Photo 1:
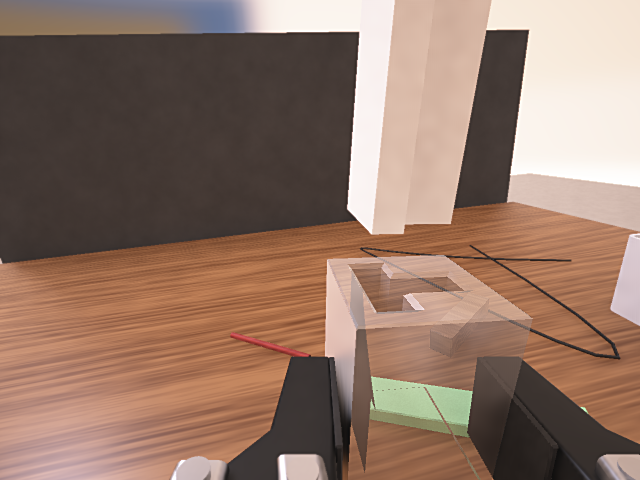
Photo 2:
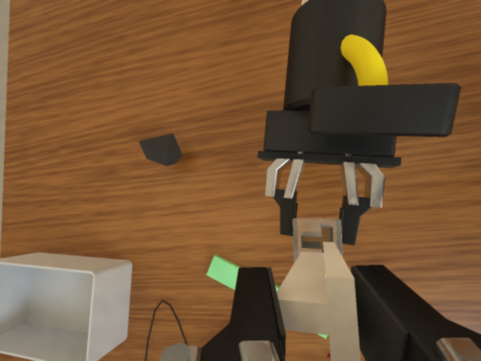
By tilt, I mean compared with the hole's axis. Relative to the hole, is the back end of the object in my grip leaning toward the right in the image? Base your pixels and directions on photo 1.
Yes
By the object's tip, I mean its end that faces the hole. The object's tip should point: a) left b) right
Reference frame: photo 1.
b
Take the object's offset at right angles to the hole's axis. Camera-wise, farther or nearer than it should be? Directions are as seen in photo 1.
Farther
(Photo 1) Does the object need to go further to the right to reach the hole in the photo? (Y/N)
Y
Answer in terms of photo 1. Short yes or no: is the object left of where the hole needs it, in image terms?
Yes
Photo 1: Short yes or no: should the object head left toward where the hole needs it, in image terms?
No
